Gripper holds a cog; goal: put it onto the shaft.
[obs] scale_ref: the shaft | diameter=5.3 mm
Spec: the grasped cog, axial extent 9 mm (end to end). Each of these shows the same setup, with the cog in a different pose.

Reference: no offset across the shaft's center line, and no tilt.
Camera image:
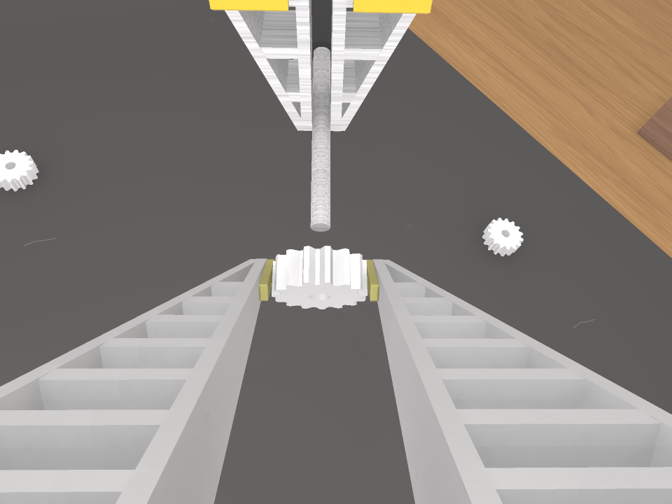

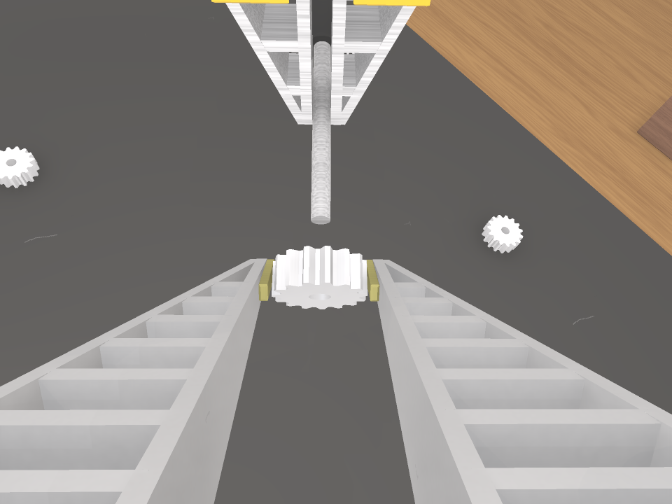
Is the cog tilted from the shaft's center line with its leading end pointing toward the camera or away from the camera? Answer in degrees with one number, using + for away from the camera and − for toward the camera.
0
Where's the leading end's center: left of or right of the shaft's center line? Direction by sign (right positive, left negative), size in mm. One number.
-0.1

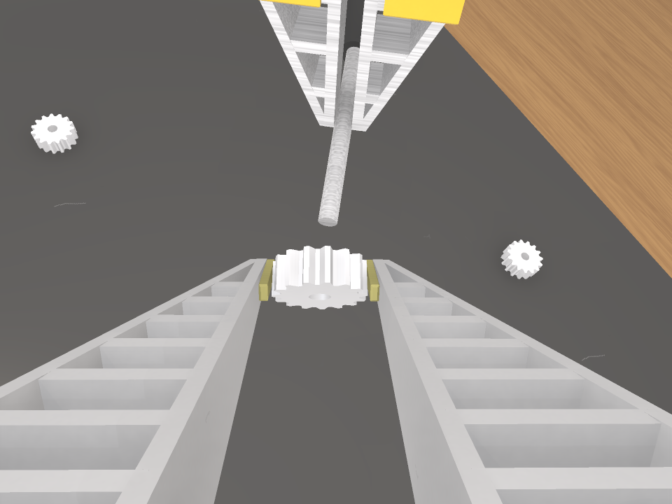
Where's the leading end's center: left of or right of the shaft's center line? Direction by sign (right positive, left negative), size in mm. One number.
-0.2

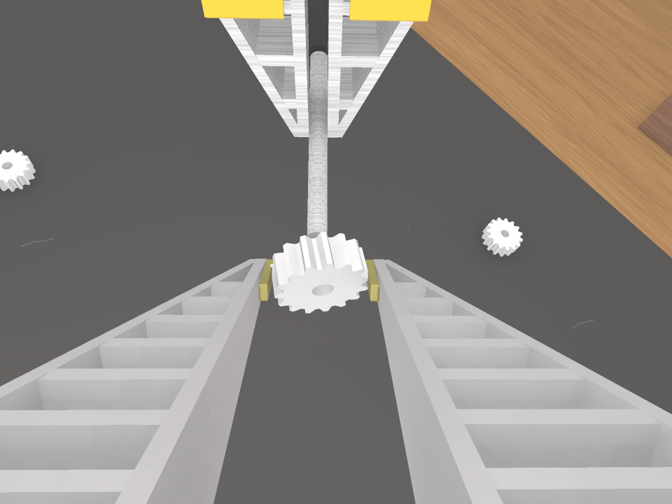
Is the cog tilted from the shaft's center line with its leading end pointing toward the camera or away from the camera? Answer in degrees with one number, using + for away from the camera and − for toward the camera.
13
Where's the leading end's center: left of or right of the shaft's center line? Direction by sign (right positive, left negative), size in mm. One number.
0.0

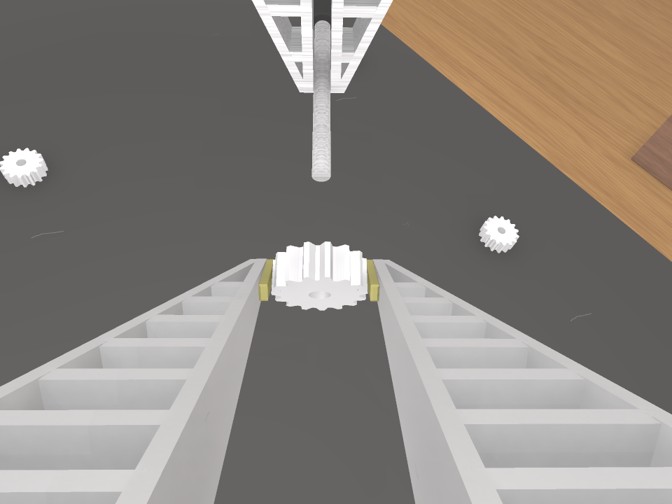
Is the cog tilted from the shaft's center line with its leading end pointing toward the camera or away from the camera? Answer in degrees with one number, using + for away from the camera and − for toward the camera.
0
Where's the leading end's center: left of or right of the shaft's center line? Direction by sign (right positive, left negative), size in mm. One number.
-0.1

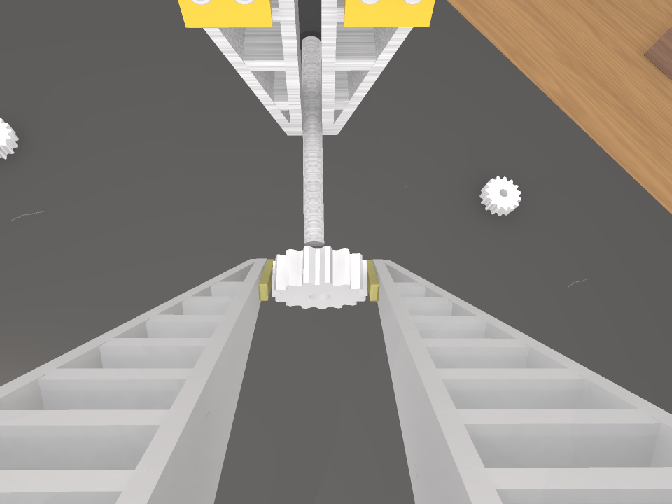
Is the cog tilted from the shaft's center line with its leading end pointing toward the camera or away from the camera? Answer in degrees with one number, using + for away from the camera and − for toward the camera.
8
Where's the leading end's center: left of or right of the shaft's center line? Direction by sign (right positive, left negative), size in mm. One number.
1.5
